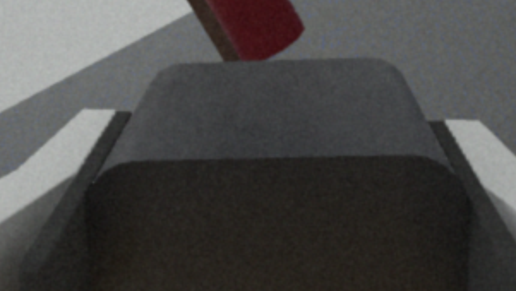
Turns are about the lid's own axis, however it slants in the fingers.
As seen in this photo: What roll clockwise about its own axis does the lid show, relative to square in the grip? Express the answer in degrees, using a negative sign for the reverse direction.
-3
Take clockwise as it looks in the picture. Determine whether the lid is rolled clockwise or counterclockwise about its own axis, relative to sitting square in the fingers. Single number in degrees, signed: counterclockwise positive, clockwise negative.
3
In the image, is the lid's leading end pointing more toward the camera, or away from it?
Away
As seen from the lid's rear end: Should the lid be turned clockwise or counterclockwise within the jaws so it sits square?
Clockwise
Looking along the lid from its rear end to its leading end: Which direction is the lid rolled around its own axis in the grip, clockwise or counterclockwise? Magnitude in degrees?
3° counterclockwise
